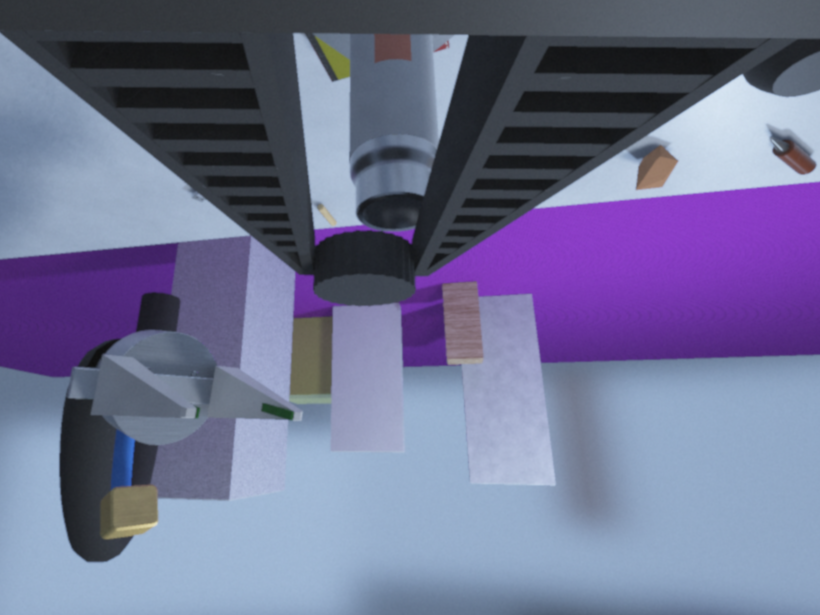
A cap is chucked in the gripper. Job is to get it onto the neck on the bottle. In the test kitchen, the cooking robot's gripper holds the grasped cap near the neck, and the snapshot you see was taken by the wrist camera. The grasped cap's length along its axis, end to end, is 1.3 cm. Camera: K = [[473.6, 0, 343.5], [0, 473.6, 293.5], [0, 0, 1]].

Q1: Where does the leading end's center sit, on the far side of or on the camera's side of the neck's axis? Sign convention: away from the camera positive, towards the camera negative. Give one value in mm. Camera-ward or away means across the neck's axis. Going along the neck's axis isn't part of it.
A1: +6

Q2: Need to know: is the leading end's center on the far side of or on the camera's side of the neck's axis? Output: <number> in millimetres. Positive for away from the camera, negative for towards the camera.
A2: +6

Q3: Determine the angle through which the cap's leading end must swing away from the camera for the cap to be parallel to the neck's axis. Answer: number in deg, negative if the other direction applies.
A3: +1

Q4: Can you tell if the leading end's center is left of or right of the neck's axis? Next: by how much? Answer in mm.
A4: Left, 10 mm

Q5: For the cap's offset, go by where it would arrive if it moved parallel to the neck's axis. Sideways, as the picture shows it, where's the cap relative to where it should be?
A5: Too far left
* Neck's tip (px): [395, 214]
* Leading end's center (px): [364, 251]
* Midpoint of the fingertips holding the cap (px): [363, 257]
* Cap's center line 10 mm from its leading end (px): [364, 282]
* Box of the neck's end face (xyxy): [357, 194, 434, 231]
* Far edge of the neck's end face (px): [394, 231]
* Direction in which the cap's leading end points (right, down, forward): [0.01, -0.95, 0.31]
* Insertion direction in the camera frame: [0.01, -0.94, 0.33]
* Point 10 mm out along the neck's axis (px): [396, 245]
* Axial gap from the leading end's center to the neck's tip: 9 mm
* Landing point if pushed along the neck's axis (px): [364, 223]
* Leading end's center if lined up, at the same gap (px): [396, 243]
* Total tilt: 1 degree
